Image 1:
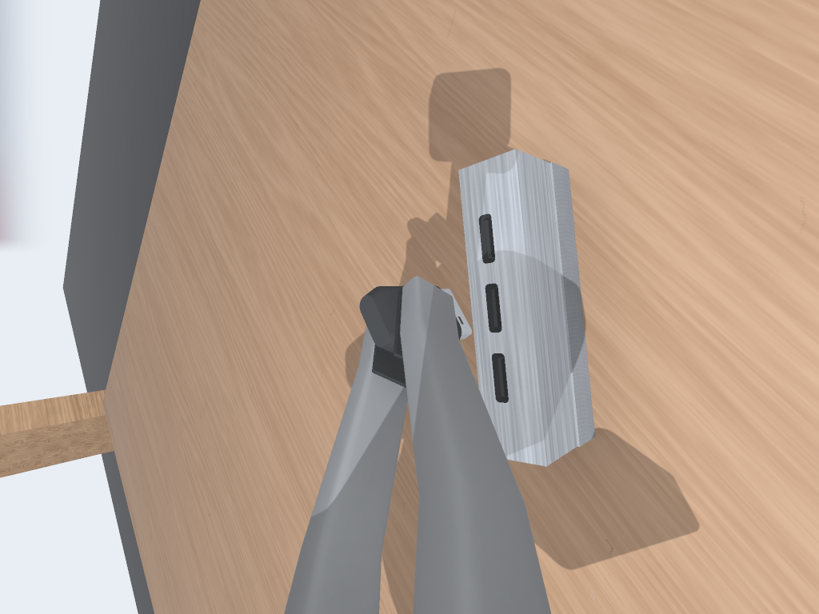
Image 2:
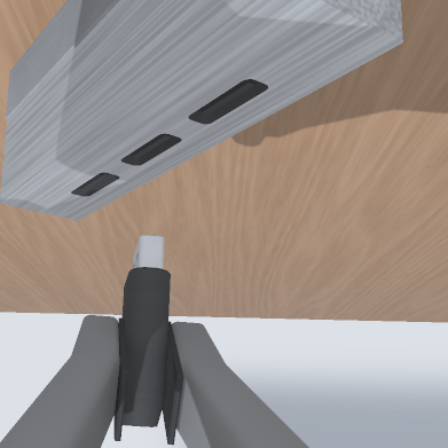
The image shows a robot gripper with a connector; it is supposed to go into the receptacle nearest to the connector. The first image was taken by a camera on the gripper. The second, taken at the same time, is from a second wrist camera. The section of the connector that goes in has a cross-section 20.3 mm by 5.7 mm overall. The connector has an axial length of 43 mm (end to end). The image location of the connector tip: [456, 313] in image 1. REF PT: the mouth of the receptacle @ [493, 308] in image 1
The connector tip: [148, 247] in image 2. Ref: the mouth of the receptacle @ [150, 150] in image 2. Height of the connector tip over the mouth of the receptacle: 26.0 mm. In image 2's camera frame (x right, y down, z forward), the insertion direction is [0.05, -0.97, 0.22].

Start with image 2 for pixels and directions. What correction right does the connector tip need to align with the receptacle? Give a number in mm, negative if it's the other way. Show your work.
Leading end at [148, 247], receptacle at [150, 150]
Gap along the axis ≈ 26.0 mm
Pushed straight in, it lands at [151, 149]
Its miss has a component of 1.7 px right
Scale that way ≈ 3.91 px/mm
Offset = 1.7 / 3.91 = 0.4 mm
=> -0.4
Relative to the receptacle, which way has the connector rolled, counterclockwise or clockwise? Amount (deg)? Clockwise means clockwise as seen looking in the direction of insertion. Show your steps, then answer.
Across its leading end, its midline runs from [136, 246] to [159, 248]
Matched to the receptacle, that would run from [138, 244] to [157, 249]
So it's rolled about 27° counterclockwise
=> 27 deg counterclockwise
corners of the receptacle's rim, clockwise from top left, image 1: [484, 284], [497, 282], [502, 332], [489, 332]
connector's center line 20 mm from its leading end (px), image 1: [422, 316]
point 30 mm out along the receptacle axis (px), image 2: [145, 263]
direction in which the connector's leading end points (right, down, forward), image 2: [0.07, -0.97, 0.23]
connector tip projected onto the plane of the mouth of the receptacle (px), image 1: [493, 310]
